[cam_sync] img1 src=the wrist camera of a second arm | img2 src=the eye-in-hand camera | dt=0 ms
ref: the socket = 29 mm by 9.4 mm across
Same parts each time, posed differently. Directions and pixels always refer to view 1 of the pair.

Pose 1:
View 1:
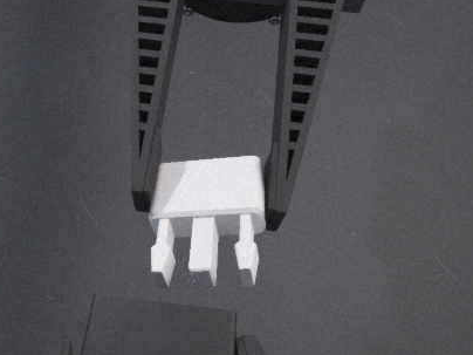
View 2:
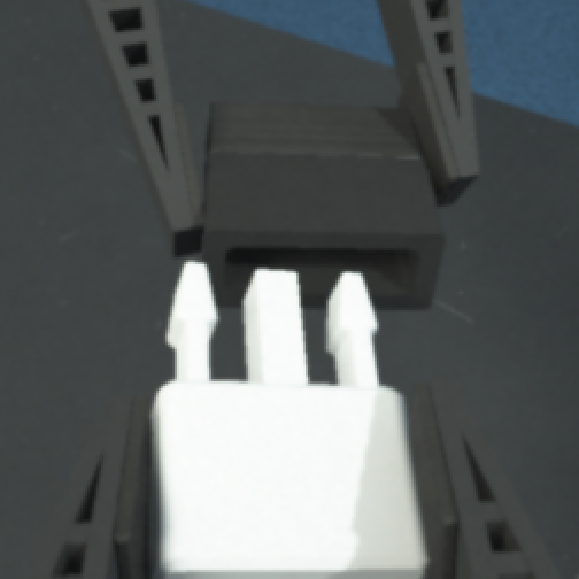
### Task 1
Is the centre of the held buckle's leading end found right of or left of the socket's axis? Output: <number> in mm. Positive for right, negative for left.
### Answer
7.9
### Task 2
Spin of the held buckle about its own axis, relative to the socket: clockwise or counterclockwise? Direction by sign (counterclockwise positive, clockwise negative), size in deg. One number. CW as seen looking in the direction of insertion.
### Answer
-9
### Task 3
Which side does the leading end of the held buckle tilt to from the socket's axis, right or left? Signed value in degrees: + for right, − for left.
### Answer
1
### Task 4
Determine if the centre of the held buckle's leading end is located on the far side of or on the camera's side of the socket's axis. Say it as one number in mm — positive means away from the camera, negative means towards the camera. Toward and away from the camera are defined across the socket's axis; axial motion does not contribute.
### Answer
-6.1
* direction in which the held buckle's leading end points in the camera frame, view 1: [-0.13, 0.68, -0.73]
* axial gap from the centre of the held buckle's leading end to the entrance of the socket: 7.8 mm

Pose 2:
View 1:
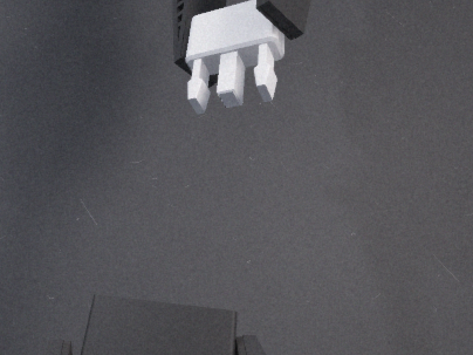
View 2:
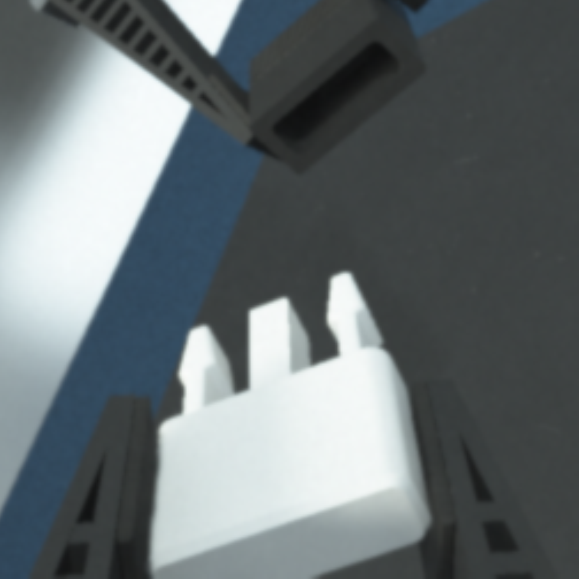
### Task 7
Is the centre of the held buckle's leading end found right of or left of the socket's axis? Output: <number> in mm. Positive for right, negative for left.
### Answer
10.4
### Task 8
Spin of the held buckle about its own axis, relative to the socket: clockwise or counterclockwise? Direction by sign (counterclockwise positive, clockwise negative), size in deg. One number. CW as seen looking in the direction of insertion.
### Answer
-20
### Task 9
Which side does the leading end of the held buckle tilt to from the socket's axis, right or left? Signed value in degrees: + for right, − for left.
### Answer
0
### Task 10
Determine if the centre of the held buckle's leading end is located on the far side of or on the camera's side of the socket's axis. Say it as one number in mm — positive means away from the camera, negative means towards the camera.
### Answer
-8.3
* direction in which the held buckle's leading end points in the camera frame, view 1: [-0.15, 0.82, -0.56]
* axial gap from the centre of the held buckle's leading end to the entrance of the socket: 64.2 mm

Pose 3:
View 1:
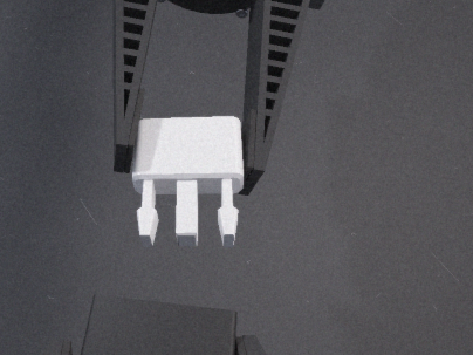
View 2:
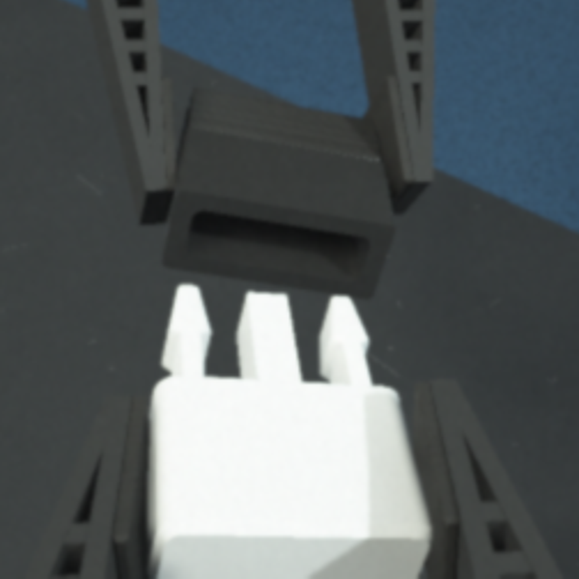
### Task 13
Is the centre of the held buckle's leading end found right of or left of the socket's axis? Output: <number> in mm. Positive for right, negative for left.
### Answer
2.9
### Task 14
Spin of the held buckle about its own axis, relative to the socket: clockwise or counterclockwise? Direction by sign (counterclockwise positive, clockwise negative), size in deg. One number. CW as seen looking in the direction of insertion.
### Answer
1
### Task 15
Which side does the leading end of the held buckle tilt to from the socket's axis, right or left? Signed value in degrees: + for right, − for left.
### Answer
6
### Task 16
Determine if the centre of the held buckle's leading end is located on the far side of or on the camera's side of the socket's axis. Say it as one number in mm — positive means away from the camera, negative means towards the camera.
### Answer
-3.2
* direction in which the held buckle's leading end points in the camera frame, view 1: [-0.05, 0.82, -0.57]
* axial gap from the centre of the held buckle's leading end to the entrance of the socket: 18.6 mm

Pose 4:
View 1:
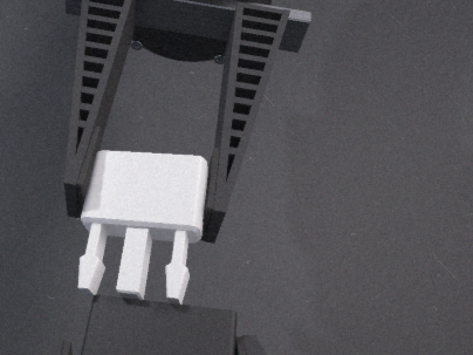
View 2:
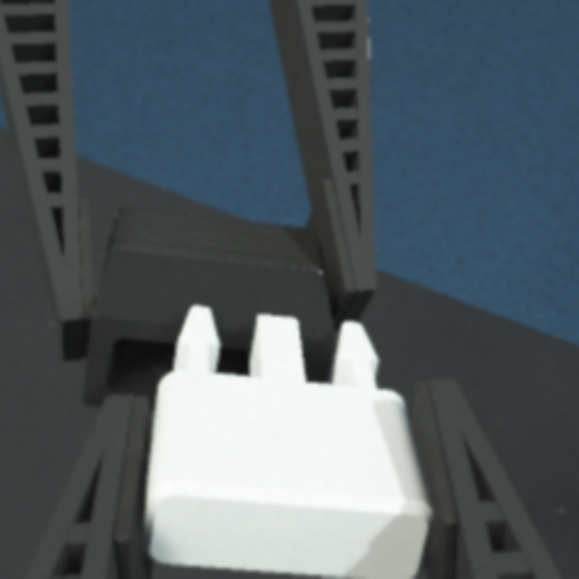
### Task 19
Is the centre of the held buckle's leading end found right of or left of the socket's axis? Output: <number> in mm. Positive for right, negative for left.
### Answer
-9.5
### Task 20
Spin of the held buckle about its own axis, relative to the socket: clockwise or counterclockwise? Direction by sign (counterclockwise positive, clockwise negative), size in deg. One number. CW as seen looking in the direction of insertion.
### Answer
0
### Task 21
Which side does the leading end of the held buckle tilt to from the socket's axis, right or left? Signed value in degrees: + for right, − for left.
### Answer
1
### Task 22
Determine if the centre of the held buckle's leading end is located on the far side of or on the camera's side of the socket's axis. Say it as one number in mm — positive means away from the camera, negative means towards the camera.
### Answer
-5.7
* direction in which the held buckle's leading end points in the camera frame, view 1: [-0.14, 0.85, -0.50]
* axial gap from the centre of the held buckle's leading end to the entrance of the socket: 0.5 mm

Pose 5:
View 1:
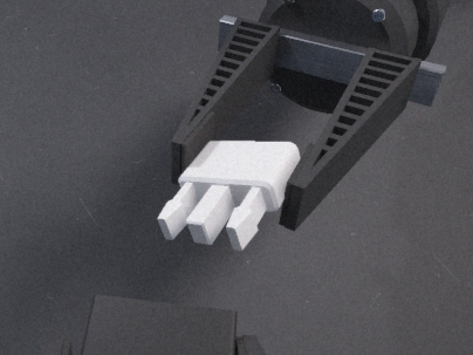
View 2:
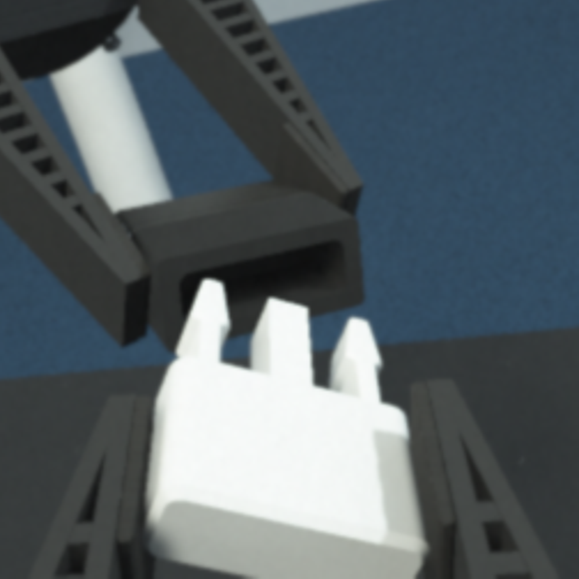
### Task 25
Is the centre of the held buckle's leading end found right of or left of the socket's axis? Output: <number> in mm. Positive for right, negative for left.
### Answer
5.5
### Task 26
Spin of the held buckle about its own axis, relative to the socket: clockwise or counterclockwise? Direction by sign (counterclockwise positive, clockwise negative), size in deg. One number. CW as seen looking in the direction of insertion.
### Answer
-21
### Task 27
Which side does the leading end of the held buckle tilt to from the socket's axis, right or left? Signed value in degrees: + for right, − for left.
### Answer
-23
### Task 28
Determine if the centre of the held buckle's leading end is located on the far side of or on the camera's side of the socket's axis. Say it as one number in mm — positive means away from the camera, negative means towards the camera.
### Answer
-3.2
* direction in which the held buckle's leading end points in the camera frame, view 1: [-0.52, 0.55, -0.65]
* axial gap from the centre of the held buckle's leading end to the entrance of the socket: 21.1 mm

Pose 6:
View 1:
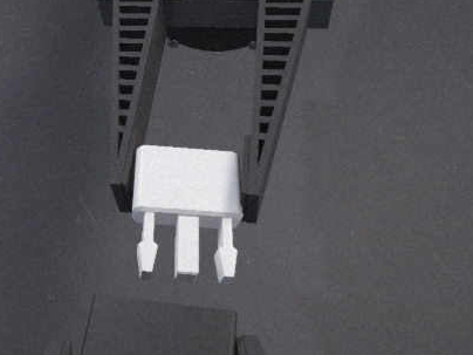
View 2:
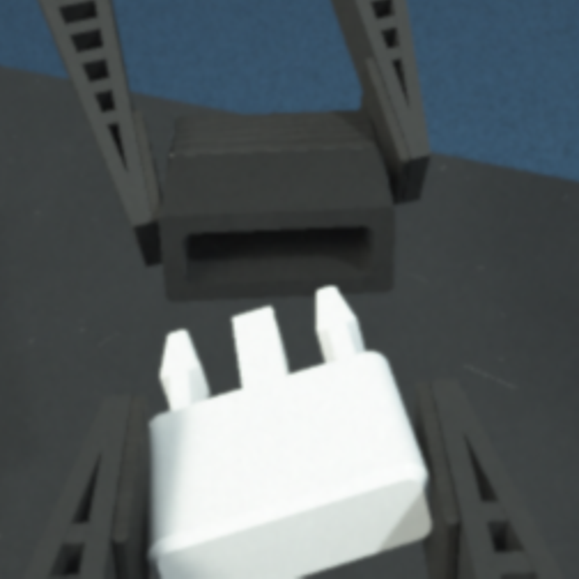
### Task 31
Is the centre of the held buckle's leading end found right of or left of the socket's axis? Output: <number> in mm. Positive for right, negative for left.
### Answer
4.0
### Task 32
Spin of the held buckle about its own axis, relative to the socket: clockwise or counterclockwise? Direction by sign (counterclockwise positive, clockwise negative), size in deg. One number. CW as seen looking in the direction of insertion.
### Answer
12
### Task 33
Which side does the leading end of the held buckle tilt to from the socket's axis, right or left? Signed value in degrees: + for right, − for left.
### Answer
7
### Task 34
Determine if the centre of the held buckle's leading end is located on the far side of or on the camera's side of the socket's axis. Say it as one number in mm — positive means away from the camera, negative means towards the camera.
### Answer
4.5
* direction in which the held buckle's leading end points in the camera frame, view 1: [-0.04, 0.85, -0.52]
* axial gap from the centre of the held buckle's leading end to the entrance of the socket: 11.3 mm
